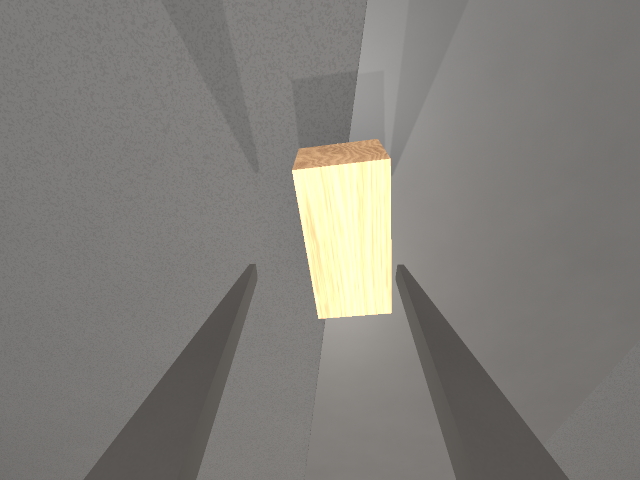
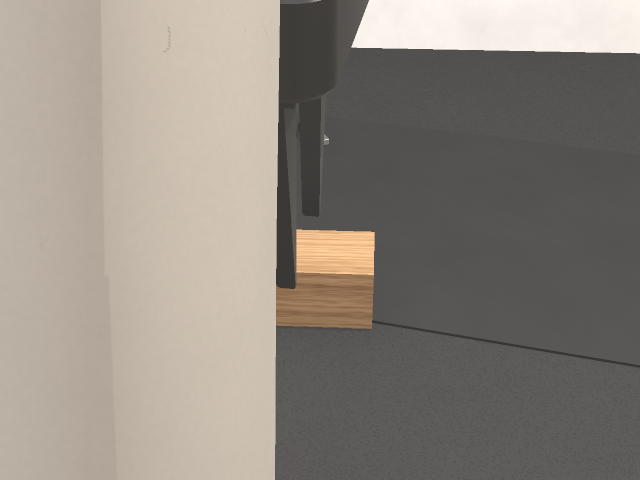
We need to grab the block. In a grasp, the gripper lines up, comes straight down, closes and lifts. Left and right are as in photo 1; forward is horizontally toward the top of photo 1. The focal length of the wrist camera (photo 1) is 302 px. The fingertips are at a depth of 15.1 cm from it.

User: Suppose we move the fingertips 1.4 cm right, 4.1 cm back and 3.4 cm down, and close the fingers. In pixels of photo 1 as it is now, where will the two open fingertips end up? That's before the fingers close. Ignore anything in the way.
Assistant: [293, 289] and [398, 290]

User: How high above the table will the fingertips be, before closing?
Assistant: 1.4 cm

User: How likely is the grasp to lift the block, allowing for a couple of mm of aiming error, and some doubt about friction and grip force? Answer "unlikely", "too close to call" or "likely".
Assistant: likely

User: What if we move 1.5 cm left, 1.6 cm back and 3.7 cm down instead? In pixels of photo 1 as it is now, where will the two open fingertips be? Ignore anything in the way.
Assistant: [248, 256] and [358, 256]
